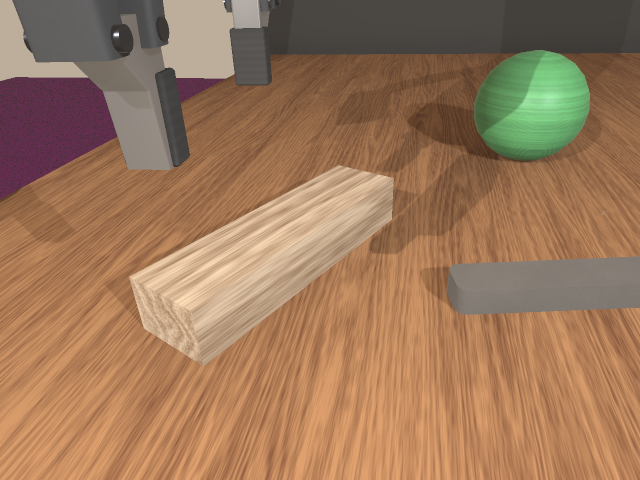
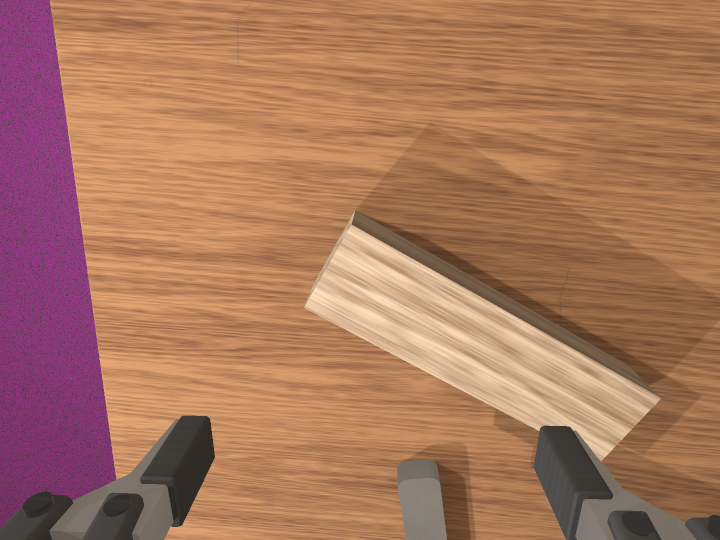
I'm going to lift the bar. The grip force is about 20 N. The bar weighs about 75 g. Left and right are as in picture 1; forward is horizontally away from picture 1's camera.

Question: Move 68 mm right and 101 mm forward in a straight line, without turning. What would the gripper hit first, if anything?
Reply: Nothing
